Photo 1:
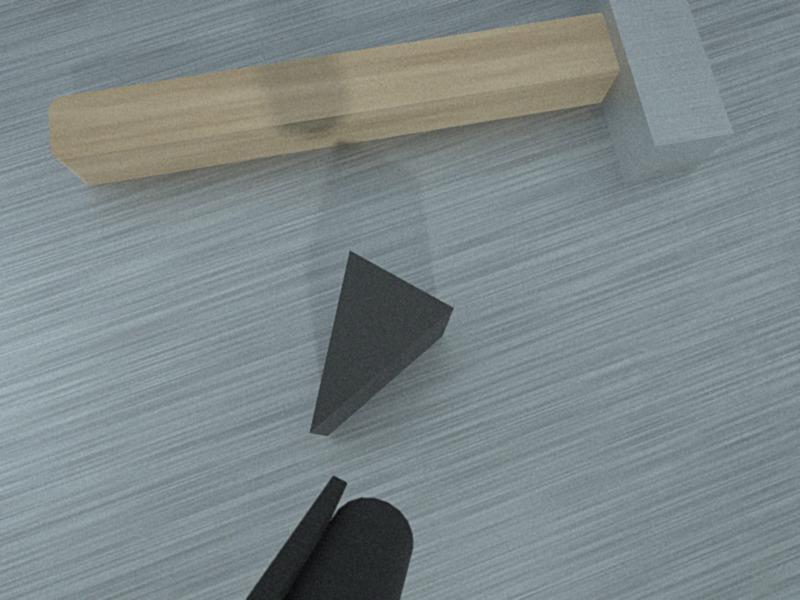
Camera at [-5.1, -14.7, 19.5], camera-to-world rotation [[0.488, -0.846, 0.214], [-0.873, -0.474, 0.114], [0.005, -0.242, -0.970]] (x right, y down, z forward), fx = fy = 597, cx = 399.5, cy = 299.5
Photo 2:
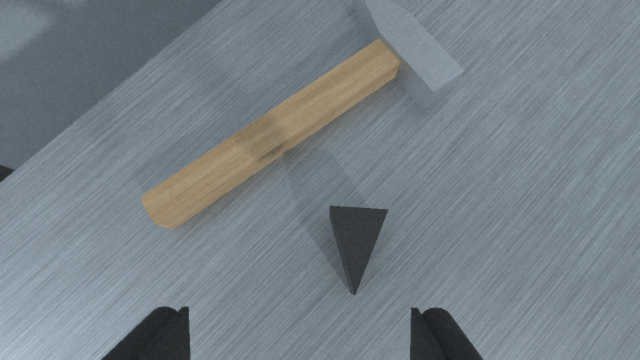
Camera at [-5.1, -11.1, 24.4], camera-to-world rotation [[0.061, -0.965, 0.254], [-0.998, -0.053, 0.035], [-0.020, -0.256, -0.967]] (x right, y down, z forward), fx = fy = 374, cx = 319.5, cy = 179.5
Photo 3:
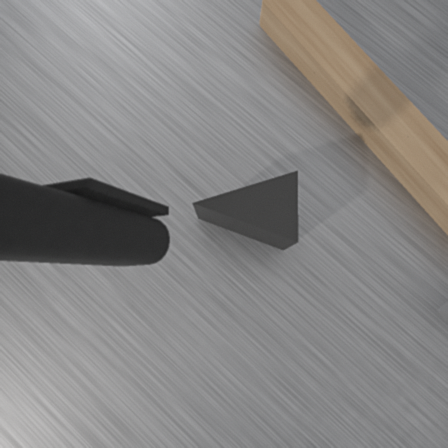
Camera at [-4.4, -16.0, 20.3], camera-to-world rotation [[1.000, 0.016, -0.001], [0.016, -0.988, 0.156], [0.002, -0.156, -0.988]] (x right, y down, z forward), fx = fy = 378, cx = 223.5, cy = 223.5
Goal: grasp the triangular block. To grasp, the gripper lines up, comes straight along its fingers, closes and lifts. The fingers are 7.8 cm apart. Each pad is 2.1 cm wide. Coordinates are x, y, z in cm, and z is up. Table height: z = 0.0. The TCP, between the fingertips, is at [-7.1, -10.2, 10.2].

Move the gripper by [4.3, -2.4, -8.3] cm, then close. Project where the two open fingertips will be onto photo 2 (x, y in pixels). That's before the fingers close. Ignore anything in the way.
[289, 240] and [420, 240]

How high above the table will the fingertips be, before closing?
1.9 cm

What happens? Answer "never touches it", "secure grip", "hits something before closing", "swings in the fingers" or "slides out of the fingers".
secure grip
